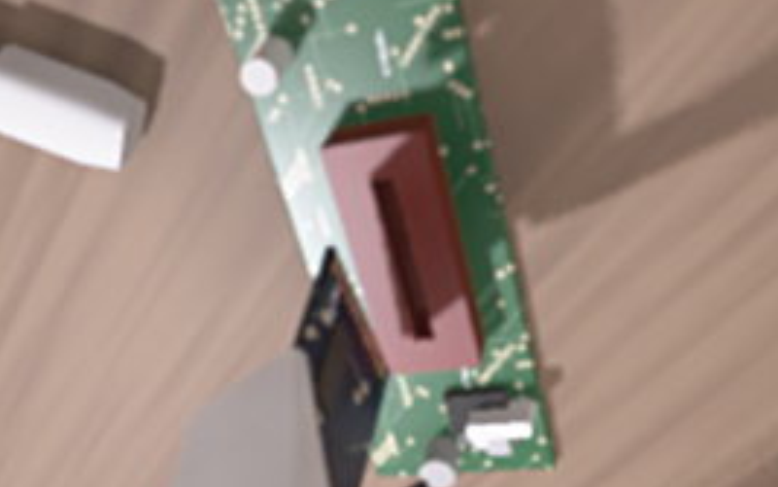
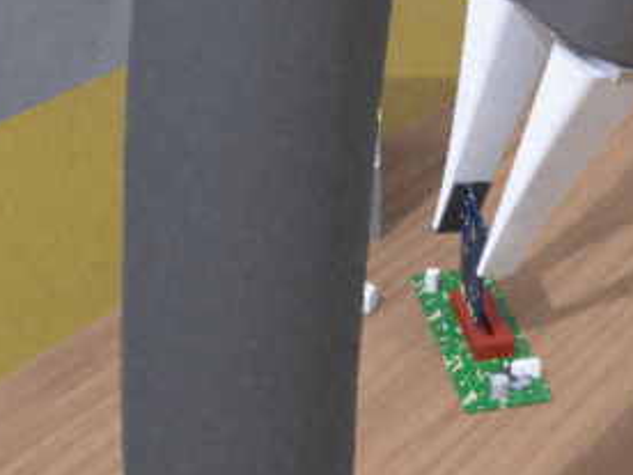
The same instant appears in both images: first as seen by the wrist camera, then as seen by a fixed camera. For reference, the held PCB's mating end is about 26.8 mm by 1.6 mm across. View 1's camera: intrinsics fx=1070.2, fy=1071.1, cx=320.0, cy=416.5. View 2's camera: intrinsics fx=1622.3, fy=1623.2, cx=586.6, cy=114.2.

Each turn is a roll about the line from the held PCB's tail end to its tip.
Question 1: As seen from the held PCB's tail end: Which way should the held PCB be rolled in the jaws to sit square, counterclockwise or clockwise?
counterclockwise
